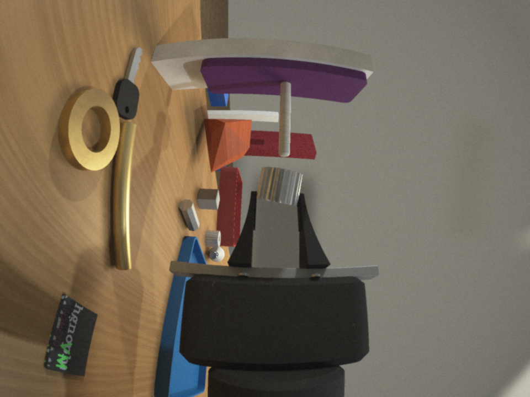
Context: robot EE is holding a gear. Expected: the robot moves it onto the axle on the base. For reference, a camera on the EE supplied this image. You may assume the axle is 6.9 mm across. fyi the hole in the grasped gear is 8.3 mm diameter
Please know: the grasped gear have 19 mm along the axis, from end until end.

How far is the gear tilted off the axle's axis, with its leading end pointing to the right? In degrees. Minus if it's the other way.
8
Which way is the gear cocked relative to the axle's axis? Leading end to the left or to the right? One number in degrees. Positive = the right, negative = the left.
8
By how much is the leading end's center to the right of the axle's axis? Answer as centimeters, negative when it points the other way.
-0.07
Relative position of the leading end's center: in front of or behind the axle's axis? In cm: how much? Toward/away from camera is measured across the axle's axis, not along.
Hard to tell from this view: probably between 0.80 cm in front and 0.50 cm behind. I'd look again from closer, or from another side.
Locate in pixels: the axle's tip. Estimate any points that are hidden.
[283, 156]
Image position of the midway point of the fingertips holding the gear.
[277, 194]
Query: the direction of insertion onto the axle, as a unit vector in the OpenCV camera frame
[0.04, -1.00, 0.01]
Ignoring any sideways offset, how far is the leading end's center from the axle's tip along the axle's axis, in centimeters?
0.98 cm
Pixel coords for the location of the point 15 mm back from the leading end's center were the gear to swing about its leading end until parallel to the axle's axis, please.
[281, 196]
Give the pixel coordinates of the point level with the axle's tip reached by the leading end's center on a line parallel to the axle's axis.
[282, 155]
